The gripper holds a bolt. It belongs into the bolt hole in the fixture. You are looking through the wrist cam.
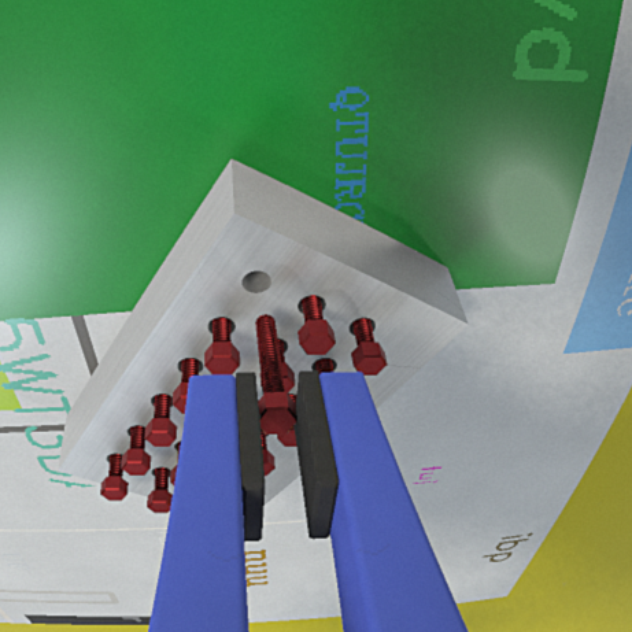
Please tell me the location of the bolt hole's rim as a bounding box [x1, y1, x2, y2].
[241, 270, 271, 293]
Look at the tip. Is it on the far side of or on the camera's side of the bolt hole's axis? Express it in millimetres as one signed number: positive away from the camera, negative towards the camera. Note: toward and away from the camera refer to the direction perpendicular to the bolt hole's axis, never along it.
+4
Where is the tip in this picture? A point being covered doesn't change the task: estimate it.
(265, 321)
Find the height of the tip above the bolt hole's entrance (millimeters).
5 mm
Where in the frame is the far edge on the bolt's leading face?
(265, 330)
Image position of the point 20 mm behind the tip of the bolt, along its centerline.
(276, 417)
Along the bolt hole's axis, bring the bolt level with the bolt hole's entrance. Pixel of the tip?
(263, 300)
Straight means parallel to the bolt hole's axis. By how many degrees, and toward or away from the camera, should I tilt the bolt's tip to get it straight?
9 degrees, toward the camera.
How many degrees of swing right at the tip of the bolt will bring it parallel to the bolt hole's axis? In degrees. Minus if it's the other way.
+1
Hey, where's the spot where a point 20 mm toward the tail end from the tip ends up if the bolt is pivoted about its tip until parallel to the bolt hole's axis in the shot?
(273, 433)
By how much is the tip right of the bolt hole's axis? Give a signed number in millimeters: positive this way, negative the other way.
+1
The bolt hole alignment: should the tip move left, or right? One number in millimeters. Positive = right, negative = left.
-1
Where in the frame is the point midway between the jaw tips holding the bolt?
(275, 399)
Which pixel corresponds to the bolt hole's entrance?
(256, 282)
